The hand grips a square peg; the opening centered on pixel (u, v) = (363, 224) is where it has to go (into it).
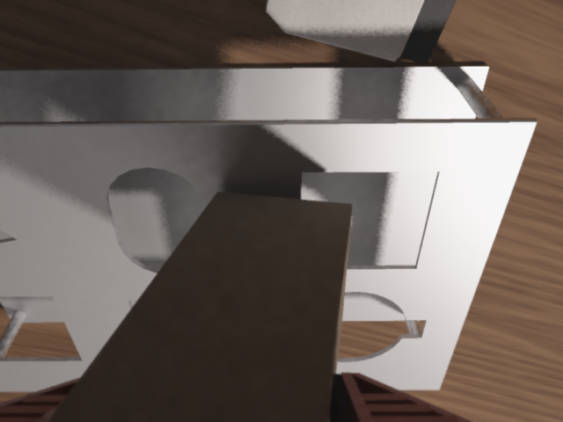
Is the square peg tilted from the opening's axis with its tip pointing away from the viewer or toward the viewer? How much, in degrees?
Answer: 12° away
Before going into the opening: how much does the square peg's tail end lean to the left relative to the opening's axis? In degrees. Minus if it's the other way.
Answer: 9
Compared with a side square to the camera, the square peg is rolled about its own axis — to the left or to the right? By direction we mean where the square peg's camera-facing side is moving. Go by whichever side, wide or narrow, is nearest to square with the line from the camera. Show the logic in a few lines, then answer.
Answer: Across its tip, its midline runs from [226, 246] to [343, 259]
Square to the camera, that would run from [227, 233] to [340, 272]
So it's rolled about 15° to the left
Answer: Left
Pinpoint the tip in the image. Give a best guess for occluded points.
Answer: [283, 253]
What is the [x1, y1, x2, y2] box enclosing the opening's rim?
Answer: [299, 171, 440, 269]
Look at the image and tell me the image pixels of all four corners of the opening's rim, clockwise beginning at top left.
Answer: [301, 172], [440, 171], [416, 269], [299, 269]
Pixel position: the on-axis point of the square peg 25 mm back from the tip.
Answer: [263, 312]
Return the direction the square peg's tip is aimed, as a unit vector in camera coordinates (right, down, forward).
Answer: [0.19, -0.45, 0.87]
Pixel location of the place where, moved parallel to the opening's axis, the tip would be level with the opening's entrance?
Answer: [283, 235]
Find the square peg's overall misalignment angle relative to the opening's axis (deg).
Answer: 15
